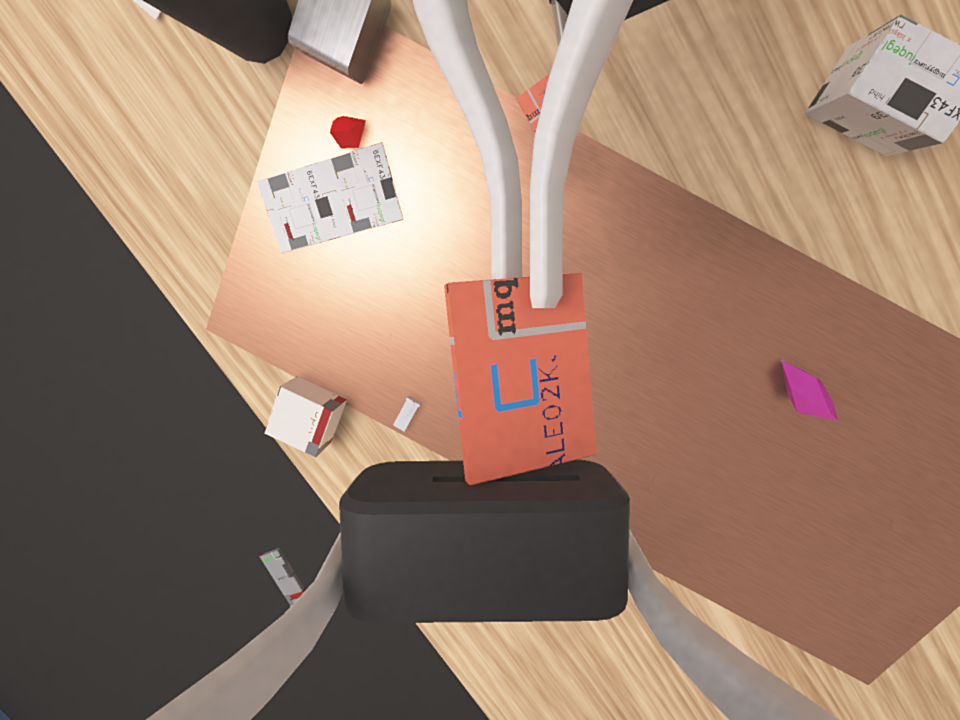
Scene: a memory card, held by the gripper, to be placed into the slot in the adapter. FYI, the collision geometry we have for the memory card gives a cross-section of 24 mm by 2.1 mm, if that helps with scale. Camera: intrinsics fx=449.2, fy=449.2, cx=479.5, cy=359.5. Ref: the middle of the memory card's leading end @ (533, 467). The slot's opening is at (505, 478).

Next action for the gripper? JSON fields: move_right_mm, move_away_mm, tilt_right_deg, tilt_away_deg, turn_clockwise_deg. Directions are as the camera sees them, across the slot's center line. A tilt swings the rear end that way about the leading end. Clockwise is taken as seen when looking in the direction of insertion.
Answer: {"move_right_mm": -4.7, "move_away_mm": -2.2, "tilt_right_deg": 5, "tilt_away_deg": -1, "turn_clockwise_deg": 22}

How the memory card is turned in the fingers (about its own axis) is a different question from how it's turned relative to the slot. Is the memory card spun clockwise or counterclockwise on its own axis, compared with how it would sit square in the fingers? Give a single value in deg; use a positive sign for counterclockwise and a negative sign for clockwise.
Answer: -25.9
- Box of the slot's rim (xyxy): [431, 474, 580, 482]
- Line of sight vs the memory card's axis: 70.8°
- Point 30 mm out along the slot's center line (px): (504, 296)
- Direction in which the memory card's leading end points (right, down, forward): [0.10, 0.99, 0.09]
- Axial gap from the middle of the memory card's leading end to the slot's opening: 1.1 mm
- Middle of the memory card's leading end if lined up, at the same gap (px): (505, 472)
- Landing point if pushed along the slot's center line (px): (533, 474)
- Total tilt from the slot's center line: 5.3°
